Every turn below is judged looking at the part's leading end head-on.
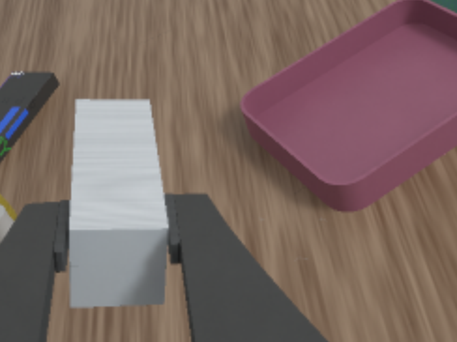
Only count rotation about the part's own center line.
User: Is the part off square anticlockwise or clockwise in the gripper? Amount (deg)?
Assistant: Anticlockwise, 4°
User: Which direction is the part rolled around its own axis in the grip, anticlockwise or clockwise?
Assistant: Anticlockwise
